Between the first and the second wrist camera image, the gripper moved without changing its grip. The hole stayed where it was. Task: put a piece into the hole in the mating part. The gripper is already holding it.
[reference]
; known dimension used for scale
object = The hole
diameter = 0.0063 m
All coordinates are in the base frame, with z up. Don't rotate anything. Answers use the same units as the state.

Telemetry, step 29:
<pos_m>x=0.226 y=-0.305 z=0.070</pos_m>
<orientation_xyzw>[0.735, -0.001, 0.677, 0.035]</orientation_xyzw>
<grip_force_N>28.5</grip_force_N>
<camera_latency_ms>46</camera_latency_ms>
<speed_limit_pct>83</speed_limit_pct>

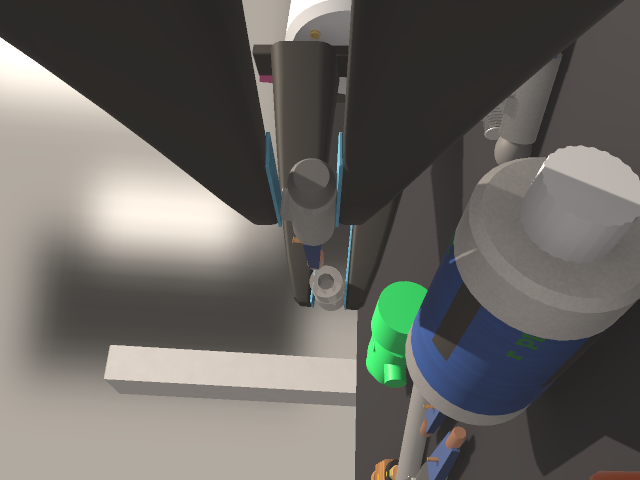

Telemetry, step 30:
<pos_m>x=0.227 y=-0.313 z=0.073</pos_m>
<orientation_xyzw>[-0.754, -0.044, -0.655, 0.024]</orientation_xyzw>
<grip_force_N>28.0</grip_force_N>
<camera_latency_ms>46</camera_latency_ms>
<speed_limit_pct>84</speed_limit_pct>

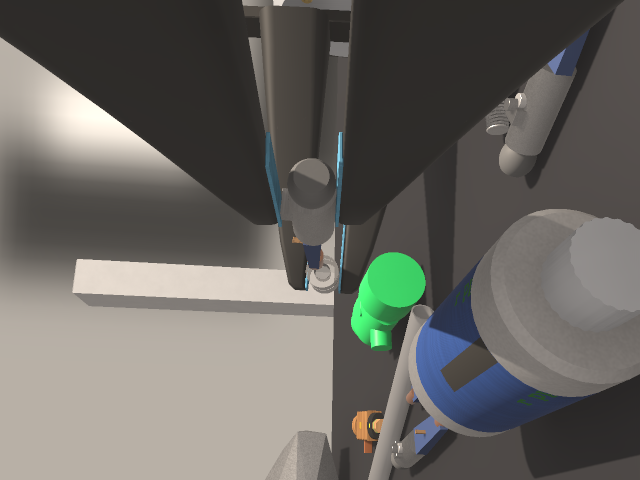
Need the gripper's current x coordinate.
0.227
